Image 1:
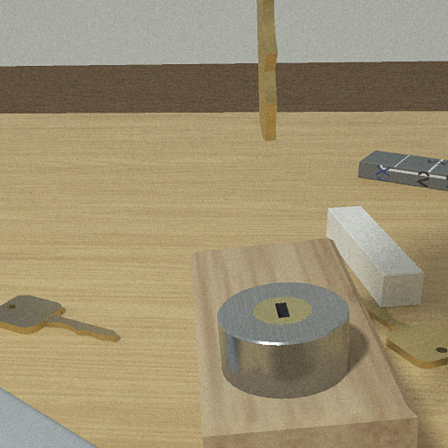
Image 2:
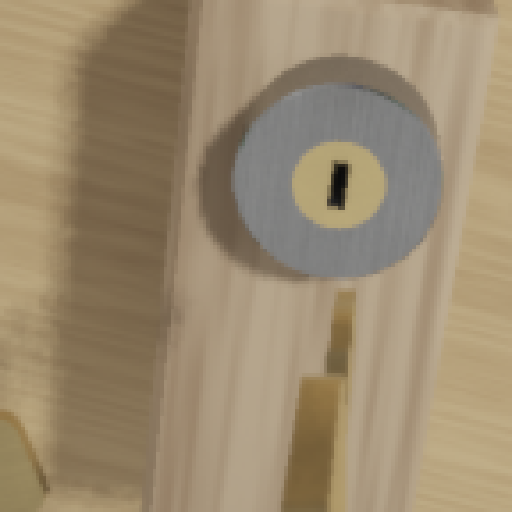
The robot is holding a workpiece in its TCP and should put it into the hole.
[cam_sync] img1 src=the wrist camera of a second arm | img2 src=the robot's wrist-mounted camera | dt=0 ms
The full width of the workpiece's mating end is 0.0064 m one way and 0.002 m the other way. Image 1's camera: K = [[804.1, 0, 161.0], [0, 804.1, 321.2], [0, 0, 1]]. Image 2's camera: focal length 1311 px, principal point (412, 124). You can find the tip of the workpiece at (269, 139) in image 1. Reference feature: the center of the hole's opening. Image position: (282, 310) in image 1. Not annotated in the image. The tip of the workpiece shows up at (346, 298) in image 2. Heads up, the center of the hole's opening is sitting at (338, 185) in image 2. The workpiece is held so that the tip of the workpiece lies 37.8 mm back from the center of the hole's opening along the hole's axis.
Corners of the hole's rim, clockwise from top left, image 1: (274, 303), (285, 302), (290, 317), (278, 318)
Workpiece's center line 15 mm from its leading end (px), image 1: (267, 56)
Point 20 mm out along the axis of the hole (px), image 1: (278, 222)
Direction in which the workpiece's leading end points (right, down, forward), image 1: [0.08, 0.89, 0.46]
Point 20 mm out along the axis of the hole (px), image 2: (335, 248)
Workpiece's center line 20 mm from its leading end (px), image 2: (335, 401)
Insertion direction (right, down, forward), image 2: [-0.04, -0.33, 0.94]
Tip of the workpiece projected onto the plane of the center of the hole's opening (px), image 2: (349, 168)
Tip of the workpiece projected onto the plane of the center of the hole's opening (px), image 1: (278, 316)
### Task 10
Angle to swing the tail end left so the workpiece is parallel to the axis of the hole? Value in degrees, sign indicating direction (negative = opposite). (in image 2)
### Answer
-2
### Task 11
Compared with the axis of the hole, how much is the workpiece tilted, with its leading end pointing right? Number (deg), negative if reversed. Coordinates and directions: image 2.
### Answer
+2
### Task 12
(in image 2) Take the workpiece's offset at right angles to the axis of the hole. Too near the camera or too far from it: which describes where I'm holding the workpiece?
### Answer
Too near the camera.
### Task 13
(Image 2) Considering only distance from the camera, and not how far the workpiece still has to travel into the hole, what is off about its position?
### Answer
It is too close to the camera
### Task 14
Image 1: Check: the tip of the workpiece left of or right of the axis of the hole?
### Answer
Left
